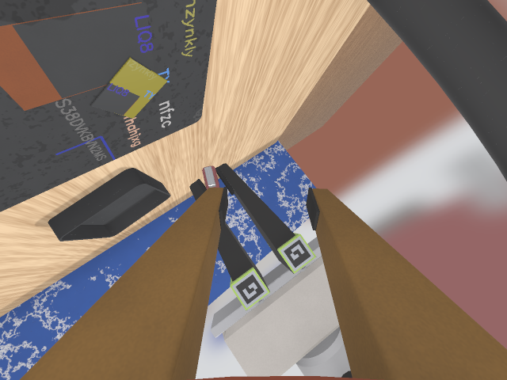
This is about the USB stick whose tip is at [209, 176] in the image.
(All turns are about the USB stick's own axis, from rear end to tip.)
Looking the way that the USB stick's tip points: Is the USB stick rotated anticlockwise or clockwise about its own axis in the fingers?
anticlockwise
